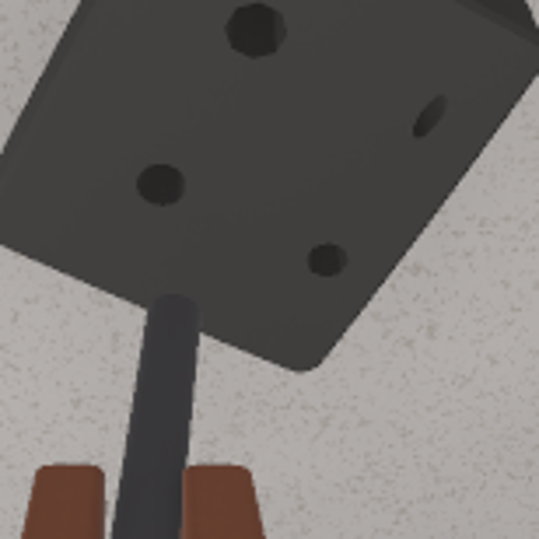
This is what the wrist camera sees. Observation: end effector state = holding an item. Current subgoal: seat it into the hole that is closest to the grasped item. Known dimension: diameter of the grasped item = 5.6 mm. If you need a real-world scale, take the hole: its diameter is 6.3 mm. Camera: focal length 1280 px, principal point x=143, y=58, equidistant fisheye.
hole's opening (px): x=161, y=185
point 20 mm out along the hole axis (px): x=150, y=282
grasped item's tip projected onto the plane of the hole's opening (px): x=188, y=150
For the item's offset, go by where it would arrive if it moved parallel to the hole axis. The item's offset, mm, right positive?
2.9 mm
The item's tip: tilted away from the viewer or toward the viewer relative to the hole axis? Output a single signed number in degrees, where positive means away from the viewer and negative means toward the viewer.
+5
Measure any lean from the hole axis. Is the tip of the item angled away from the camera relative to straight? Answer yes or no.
yes
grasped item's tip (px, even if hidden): x=174, y=314
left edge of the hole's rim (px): x=136, y=182
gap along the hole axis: 32.1 mm
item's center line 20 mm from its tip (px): x=158, y=436
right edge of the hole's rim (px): x=186, y=187
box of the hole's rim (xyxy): [136, 164, 186, 205]
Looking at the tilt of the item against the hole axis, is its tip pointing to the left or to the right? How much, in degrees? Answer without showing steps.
1° right
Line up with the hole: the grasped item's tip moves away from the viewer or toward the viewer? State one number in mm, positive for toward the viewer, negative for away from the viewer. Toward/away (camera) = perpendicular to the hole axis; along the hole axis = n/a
-5.5
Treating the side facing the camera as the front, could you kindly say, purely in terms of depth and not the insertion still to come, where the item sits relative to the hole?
In front of it
